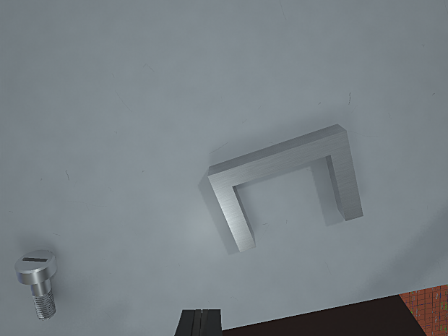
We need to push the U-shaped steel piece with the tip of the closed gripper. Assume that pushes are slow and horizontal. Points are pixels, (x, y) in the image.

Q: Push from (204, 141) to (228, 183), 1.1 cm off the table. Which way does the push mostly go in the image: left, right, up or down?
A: down

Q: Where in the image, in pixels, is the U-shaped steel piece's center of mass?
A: (282, 180)

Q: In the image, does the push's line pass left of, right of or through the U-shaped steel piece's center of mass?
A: Left of it

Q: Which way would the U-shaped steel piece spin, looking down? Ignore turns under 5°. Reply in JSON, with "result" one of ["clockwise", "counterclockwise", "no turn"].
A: {"result": "counterclockwise"}
